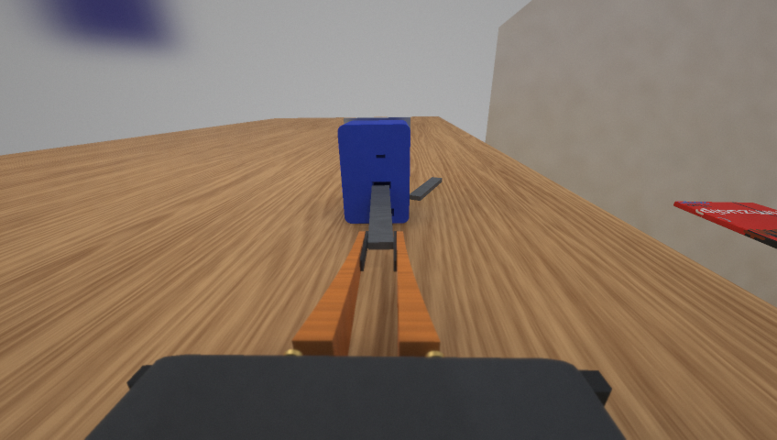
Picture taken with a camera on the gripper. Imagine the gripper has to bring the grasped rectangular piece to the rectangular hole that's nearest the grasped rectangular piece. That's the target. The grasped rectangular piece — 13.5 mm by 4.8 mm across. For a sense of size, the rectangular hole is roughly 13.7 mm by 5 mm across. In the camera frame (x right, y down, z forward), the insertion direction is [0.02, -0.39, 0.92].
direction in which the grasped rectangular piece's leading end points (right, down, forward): [-0.03, -0.48, 0.88]
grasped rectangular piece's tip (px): (380, 188)
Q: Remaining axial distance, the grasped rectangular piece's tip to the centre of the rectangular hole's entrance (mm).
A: Hard to tell from this far: about 0 to 16 mm. A closer look would settle it.
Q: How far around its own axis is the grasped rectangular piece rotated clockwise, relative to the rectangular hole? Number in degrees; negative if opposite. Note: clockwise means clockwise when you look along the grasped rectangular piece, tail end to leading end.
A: 0
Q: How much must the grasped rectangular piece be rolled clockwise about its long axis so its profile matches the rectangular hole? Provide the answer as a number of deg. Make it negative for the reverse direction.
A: 0
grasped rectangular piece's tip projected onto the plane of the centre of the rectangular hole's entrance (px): (380, 187)
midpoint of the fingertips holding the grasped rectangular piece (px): (381, 235)
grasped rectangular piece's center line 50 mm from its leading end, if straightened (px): (376, 212)
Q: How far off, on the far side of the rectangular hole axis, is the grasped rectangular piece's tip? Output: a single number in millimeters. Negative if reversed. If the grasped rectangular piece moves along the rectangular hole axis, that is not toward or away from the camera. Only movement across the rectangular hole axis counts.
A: 1.6
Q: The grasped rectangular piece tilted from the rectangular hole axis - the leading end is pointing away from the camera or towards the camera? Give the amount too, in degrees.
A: towards, 5°
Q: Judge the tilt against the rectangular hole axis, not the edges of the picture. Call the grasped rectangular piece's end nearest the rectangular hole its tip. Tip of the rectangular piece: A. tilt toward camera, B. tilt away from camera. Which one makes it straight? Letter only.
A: B
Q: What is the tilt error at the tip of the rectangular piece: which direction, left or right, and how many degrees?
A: Left, 3°
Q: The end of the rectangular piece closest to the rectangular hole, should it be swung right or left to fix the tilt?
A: It should be swung right.
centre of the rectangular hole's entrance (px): (381, 185)
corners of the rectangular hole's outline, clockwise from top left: (372, 182), (390, 182), (390, 188), (372, 188)
